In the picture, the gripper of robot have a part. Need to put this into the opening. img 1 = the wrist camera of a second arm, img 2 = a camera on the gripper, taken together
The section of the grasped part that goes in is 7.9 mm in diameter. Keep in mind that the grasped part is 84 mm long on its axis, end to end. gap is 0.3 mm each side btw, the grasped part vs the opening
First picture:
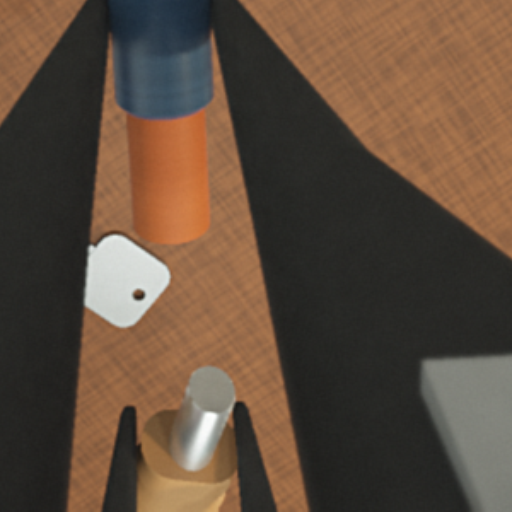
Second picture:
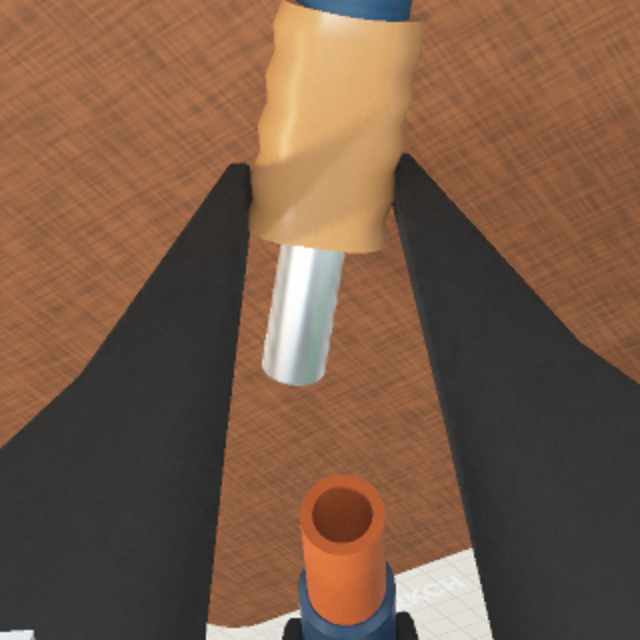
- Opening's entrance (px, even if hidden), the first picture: (171, 222)
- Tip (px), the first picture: (212, 389)
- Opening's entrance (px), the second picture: (342, 513)
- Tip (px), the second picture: (293, 369)
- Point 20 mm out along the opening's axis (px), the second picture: (337, 428)
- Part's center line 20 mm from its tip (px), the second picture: (317, 218)
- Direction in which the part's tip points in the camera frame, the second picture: [-0.16, 0.97, 0.20]
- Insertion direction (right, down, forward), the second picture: [0.03, 0.81, 0.58]
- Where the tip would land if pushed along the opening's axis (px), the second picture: (306, 505)
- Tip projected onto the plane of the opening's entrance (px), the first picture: (203, 215)
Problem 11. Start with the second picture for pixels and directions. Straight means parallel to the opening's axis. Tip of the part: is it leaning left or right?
Left.
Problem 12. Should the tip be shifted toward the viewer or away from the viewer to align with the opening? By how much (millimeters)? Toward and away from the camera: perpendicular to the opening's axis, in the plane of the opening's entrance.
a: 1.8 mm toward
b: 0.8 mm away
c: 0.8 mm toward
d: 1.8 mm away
a
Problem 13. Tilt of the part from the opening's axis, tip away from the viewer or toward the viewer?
Toward
